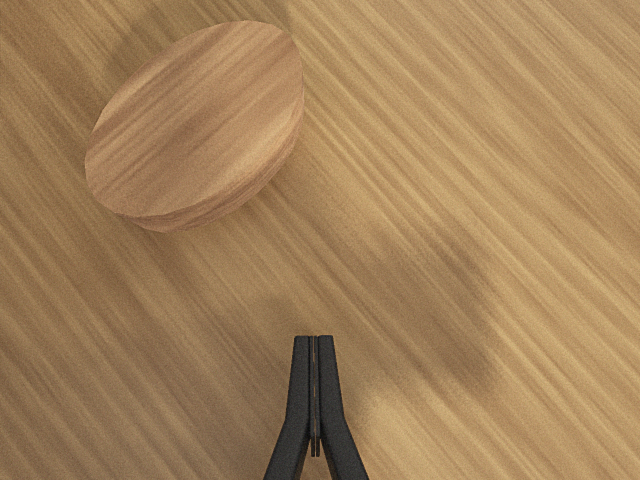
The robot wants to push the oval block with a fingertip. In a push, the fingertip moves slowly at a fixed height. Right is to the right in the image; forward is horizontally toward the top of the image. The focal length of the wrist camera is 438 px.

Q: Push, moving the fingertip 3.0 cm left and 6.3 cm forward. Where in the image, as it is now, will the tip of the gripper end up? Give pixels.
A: [224, 156]

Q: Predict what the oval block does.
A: It slides along with almost no turn.

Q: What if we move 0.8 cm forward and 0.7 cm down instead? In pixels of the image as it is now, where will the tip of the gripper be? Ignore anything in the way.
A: [313, 321]

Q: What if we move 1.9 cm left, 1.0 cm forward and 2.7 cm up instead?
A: [239, 313]

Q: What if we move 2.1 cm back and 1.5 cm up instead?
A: [313, 431]

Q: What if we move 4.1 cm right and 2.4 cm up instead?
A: [472, 354]
